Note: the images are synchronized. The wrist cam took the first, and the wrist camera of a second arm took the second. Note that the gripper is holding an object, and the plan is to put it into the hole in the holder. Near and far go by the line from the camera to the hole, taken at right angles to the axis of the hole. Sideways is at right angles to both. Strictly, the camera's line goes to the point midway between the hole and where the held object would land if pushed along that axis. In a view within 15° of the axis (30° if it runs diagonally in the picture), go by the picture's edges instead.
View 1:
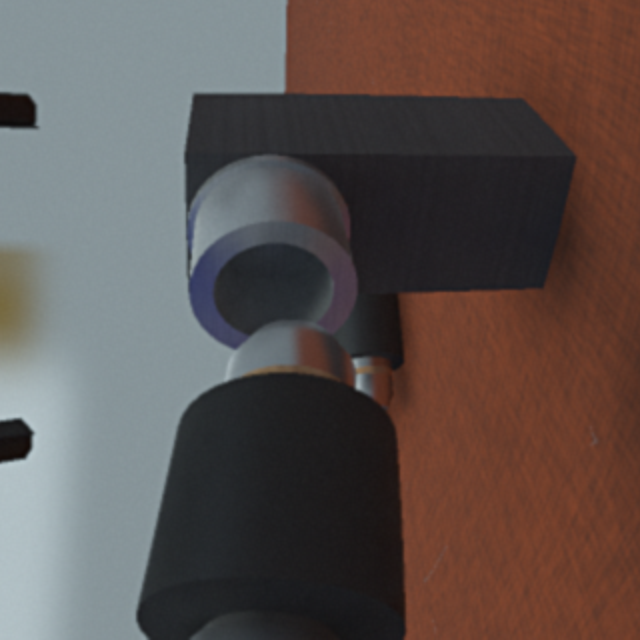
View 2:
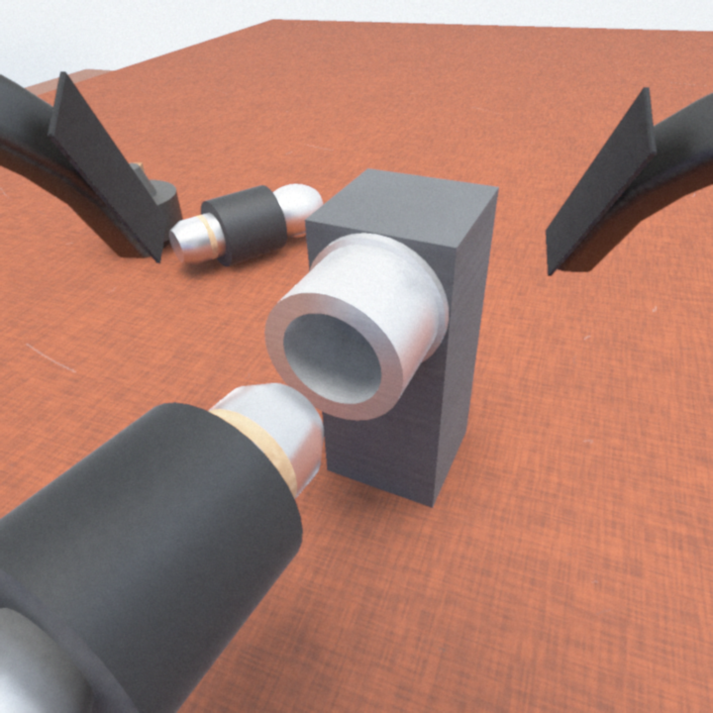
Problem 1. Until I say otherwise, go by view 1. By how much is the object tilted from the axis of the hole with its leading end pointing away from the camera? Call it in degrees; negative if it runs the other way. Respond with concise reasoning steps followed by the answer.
Leading end at x=293, y=353
50 mm back along its center line: x=278, y=549
If it were straight, that would be at x=308, y=541
The difference has a component of 6.7 px away from the camera
At about 3.02 px/mm, that's 6.7 / 3.02 = 2.2 mm
Its rear end leans asin(2.2 / 50) = 3° that way, so its leading end points towards the camera
Final answer: -3
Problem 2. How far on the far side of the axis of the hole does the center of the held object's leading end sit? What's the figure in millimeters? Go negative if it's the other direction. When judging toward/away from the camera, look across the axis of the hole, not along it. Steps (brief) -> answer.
View 1: leading end at x=293, y=353, hole at x=273, y=293
View 2: leading end at x=288, y=419, hole at x=330, y=360
Let g be the gap along the axis, d the offset away from view 1's camera, and s the offset to the right in view 1
s ≈ 3.4 mm
In view 1 it looks 13.8 mm out along the axis: 0.6 g + 0.8 d - 0.01 s = 13.8
In view 2 it looks 0.8 mm across the axis (right is positive): -0.78 d + 0.62 s = 0.8
Solving: g = 20.8 mm, d = 1.7 mm
Final answer: +1.7
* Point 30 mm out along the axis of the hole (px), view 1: x=278, y=377
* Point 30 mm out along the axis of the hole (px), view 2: x=270, y=435
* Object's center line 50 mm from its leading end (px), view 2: x=130, y=573
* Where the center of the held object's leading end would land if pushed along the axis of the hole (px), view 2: x=327, y=369
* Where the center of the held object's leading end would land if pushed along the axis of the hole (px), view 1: x=287, y=297
